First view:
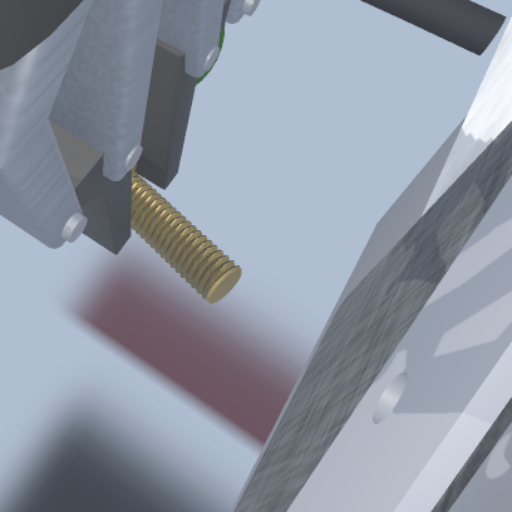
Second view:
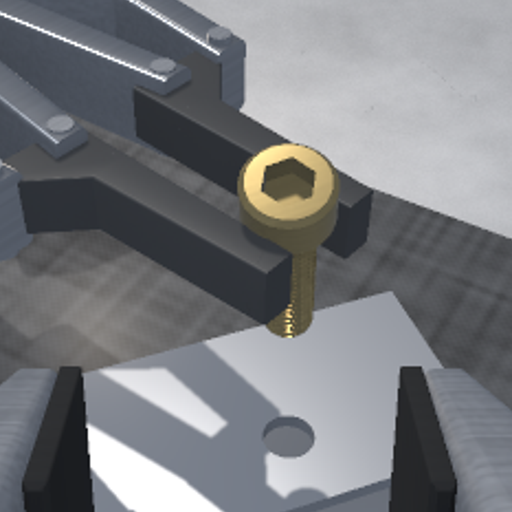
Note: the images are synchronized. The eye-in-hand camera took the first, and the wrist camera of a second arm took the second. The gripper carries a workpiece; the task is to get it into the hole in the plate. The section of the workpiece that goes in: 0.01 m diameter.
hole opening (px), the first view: [389, 397]
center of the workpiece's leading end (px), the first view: [225, 286]
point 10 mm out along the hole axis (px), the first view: [341, 367]
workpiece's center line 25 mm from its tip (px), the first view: [145, 210]
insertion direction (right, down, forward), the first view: [0.82, 0.52, -0.24]
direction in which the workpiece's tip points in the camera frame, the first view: [0.64, 0.61, -0.46]
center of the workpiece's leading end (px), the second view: [287, 315]
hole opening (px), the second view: [288, 436]
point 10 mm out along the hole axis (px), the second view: [290, 407]
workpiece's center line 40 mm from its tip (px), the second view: [288, 201]
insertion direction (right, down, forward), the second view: [-0.01, 0.70, 0.71]
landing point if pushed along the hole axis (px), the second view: [280, 433]
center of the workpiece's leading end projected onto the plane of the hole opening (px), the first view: [394, 394]
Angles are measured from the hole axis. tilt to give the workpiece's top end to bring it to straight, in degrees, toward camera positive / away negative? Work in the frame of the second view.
-18°
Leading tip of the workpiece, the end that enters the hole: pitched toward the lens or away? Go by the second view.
Away
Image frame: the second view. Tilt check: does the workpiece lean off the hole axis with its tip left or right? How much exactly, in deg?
right, 1°
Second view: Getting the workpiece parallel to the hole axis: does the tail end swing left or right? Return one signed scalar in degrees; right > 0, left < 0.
1
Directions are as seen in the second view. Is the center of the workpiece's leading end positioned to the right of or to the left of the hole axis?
left
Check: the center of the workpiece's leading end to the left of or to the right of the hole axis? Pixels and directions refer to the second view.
left
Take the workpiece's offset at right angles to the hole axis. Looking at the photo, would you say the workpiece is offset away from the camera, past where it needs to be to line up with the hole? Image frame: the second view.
Yes
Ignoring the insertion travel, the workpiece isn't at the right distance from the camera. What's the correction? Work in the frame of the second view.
Bring it closer to the camera.
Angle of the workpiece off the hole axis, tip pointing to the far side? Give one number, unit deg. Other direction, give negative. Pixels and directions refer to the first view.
-14
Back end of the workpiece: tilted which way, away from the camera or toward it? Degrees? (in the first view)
Away from the camera, 14°
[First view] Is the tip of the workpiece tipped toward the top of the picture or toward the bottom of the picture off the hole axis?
down
